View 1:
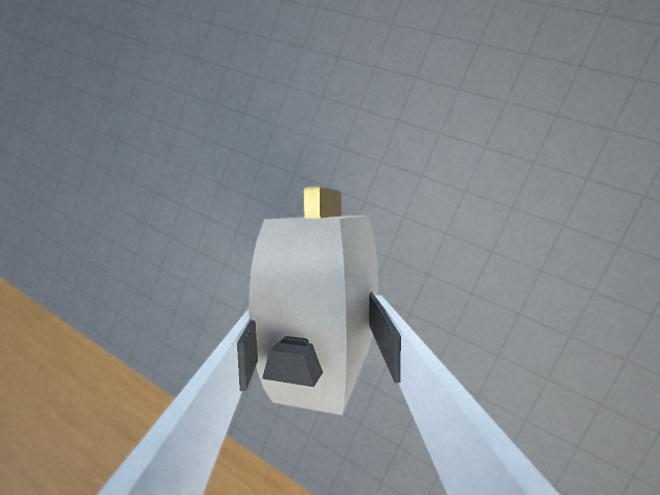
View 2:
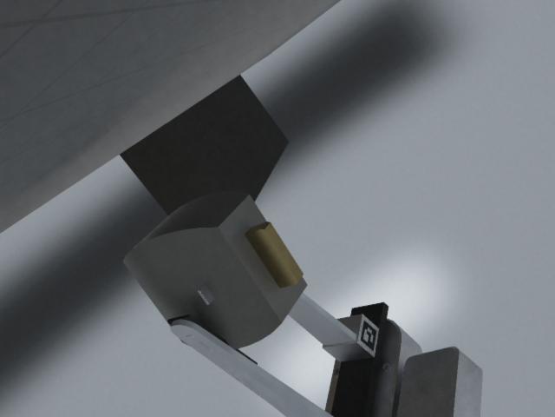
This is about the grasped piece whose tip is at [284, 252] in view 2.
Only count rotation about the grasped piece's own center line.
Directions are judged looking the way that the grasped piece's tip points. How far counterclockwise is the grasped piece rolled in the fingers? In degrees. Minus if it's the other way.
20
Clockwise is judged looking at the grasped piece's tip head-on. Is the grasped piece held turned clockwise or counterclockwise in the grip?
clockwise
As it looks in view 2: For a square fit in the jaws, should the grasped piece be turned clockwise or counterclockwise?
counterclockwise
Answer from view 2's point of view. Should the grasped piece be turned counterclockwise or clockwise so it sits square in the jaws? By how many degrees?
counterclockwise, 20 degrees
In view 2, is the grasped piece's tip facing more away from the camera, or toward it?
toward
